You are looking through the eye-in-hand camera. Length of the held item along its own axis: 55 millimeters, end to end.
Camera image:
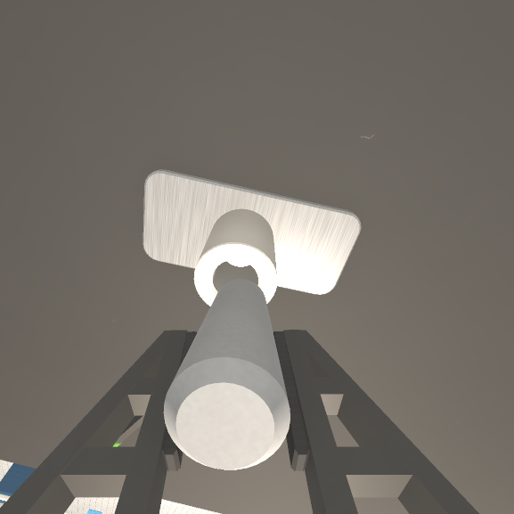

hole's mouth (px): (235, 282)
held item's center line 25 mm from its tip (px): (236, 332)
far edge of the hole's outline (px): (232, 301)
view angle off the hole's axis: 30.6°
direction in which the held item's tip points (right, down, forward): [0.06, -0.20, 0.98]
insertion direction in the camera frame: [0.09, -0.52, 0.85]
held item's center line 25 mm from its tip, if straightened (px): (233, 364)
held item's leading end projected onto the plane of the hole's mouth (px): (242, 283)
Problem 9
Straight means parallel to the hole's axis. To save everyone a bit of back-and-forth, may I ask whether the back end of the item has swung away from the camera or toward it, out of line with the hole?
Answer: Toward
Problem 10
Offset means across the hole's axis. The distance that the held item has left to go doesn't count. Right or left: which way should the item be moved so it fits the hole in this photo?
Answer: left
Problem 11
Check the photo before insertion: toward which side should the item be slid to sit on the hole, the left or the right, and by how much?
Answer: The left, 3 mm
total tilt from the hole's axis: 19.7°
